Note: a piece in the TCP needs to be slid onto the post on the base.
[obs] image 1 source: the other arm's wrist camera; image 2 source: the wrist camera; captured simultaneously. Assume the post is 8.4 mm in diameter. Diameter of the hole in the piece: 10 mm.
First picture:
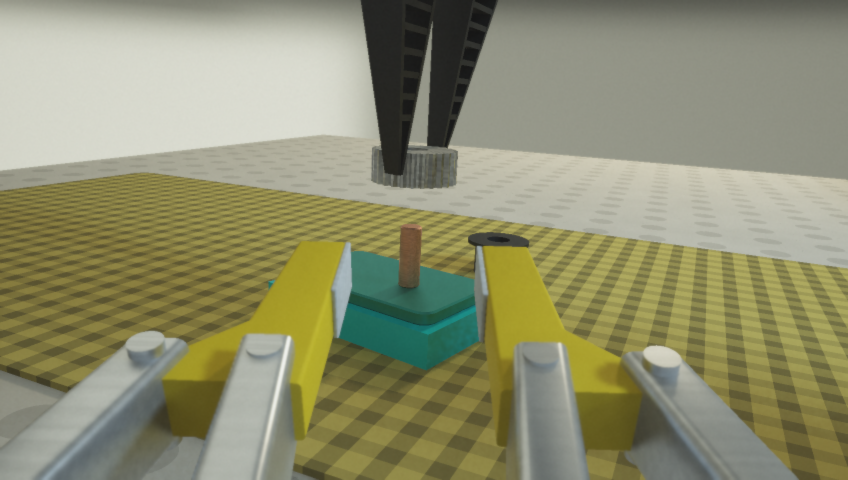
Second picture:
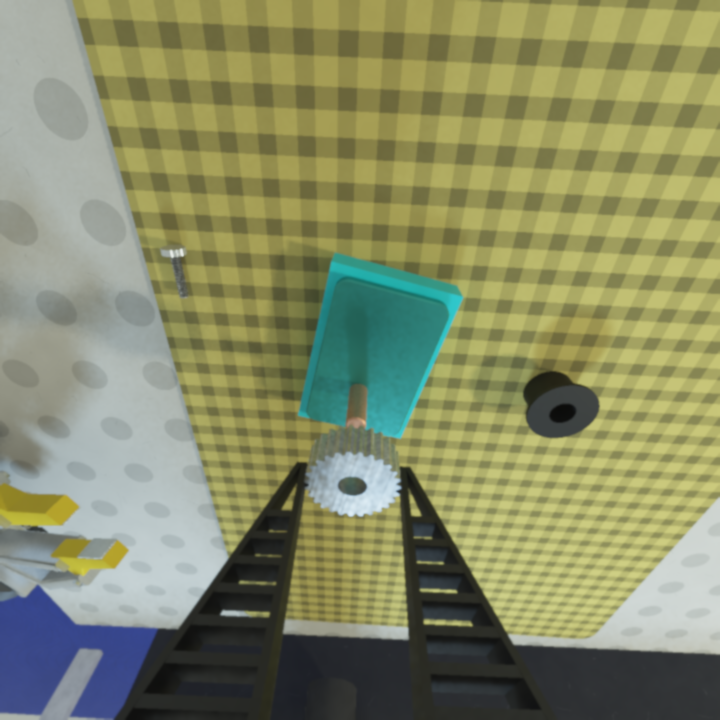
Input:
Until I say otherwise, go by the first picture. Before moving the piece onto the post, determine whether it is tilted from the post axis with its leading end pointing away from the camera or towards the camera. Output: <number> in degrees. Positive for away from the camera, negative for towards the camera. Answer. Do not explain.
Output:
0
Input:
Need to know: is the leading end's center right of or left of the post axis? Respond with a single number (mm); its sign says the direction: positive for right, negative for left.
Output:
0.1
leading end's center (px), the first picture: [413, 181]
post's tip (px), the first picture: [411, 225]
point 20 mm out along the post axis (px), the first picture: [413, 174]
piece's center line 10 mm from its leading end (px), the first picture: [414, 155]
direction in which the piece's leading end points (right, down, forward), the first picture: [-0.05, 0.97, 0.24]
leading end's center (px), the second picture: [354, 458]
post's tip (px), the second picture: [355, 426]
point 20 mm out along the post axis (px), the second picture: [352, 464]
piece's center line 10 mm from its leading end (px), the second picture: [352, 480]
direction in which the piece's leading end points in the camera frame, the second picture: [0.04, -0.53, 0.85]
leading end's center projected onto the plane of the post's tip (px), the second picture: [356, 426]
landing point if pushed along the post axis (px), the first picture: [411, 225]
